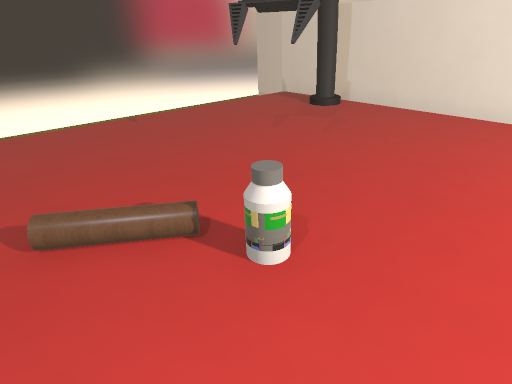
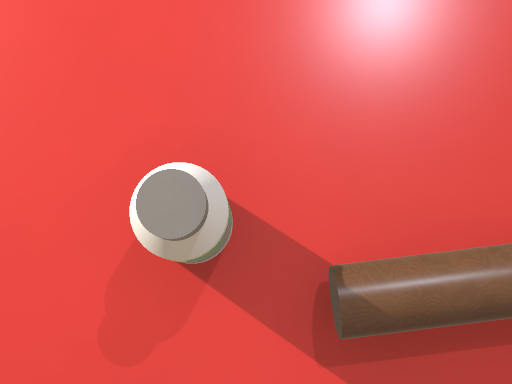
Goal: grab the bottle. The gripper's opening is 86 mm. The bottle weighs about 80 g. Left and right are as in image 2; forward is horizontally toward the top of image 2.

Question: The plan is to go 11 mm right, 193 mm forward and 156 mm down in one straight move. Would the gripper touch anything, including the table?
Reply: No.
